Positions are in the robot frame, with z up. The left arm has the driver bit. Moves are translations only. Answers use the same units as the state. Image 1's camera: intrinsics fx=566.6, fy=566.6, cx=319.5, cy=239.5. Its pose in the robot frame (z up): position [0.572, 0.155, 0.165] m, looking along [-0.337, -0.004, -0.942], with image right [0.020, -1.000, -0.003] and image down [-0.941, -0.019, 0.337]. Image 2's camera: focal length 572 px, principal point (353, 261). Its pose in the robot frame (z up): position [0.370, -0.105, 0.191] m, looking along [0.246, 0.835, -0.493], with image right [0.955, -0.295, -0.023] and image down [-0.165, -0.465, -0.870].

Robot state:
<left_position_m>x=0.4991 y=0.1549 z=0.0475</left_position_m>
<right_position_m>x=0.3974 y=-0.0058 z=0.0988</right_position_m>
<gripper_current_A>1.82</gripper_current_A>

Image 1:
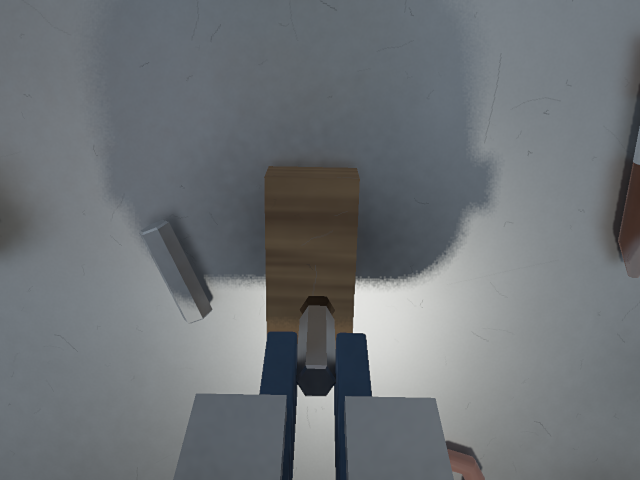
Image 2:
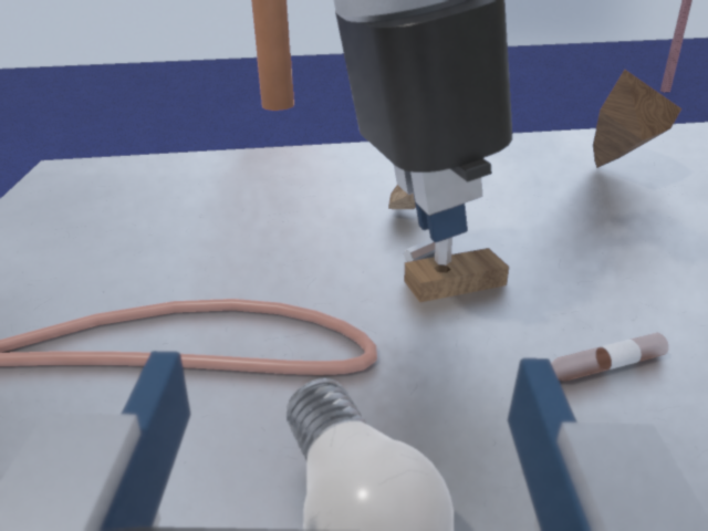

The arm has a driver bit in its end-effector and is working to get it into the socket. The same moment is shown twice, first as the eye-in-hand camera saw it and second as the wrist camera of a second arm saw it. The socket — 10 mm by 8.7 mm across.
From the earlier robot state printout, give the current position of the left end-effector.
x=0.4991 y=0.1549 z=0.0475
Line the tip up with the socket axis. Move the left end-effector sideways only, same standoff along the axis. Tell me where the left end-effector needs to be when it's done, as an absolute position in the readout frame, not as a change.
x=0.4992 y=0.1548 z=0.0475
